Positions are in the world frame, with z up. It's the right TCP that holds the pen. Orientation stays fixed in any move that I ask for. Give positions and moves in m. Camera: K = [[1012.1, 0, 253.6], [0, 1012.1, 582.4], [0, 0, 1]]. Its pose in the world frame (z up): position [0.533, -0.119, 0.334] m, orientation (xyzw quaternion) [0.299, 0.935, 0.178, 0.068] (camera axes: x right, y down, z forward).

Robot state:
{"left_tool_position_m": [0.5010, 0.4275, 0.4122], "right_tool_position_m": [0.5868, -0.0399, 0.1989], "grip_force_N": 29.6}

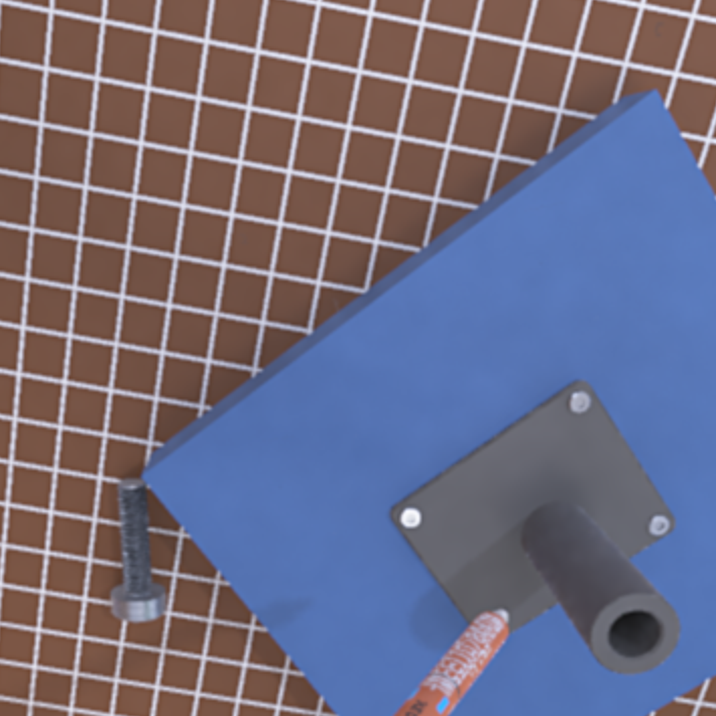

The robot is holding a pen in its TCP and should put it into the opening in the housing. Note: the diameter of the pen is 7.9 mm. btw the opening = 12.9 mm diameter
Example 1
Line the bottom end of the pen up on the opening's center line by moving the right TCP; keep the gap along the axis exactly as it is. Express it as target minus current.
[-0.0218, 0.0298, 0.0000]
